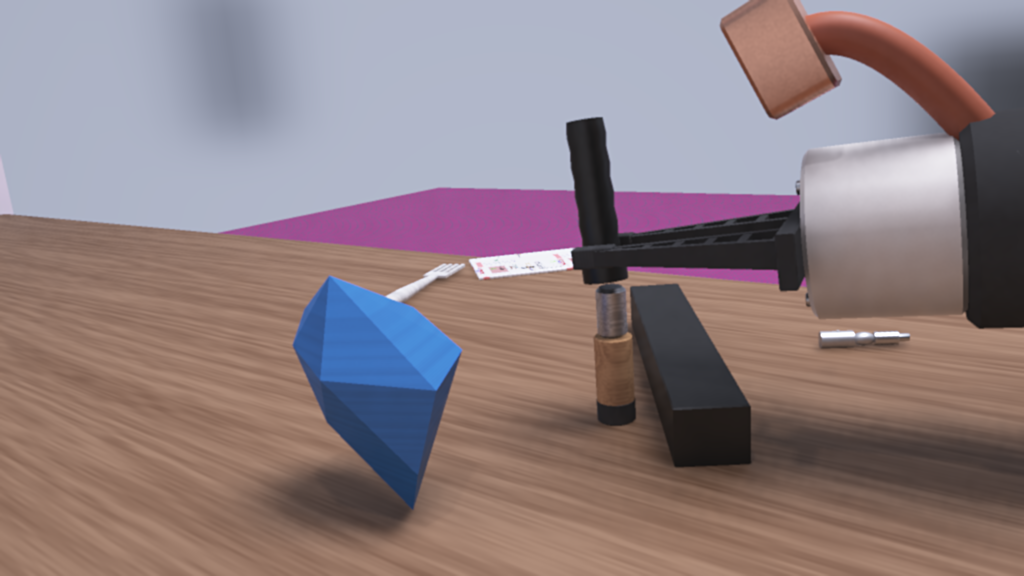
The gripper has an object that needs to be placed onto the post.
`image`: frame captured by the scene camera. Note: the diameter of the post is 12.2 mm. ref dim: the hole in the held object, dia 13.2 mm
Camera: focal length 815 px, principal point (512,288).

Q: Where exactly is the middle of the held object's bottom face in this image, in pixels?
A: (606,280)

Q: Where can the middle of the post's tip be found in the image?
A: (610,286)

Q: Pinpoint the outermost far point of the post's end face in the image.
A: (610,283)

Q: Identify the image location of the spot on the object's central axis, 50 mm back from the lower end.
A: (589,156)

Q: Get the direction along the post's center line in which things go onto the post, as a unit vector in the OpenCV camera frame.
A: [0.08, 0.97, 0.24]

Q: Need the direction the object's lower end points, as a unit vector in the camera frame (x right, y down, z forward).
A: [0.15, 0.98, 0.11]

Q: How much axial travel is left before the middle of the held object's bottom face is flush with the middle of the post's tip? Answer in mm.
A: 2.4 mm

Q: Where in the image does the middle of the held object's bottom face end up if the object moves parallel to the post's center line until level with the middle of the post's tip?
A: (606,286)

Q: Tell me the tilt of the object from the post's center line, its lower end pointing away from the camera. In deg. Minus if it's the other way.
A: -6.8

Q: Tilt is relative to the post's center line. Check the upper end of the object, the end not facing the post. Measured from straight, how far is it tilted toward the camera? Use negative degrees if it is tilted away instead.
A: -6.8°

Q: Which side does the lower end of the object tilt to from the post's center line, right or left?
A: Right

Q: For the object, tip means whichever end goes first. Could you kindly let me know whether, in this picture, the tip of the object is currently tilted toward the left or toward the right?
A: The tip is tilted toward the right.
